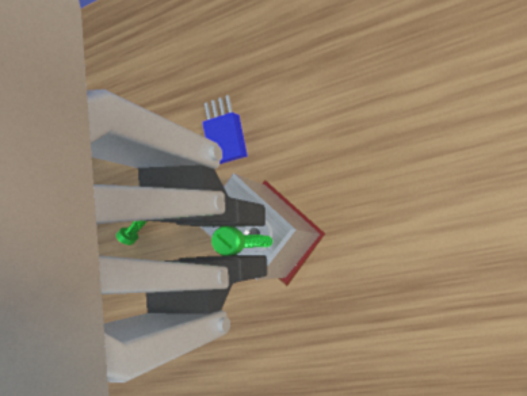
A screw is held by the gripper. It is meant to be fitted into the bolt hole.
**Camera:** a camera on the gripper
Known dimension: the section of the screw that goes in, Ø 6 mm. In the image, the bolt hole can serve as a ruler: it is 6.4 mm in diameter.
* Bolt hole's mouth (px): [252, 233]
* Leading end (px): [267, 241]
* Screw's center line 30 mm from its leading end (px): [233, 241]
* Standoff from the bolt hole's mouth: 0.4 mm
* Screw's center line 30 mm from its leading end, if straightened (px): [228, 237]
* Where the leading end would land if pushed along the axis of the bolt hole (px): [267, 241]

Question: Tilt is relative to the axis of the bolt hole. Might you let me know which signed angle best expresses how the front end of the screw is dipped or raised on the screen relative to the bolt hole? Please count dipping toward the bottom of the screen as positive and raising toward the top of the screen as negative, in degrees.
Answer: -2°

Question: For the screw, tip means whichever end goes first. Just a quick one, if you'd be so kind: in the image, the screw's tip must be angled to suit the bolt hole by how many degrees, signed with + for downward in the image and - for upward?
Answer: +2°

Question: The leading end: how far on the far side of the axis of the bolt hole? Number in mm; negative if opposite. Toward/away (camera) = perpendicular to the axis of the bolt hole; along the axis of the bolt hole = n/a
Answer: -8.1

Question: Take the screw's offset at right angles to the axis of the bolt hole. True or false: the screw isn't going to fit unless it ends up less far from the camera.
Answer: False

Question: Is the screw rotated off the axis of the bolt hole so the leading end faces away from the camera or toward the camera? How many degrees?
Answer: Away, 4°

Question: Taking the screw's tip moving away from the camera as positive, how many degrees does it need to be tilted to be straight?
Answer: -4°
